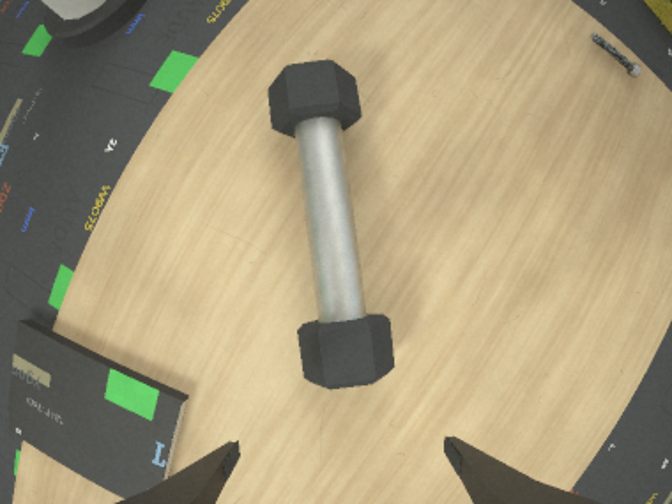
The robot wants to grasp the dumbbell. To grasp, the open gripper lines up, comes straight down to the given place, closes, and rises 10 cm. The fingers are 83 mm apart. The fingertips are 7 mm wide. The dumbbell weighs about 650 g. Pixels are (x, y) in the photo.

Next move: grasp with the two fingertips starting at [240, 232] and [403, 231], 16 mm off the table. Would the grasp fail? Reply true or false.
false
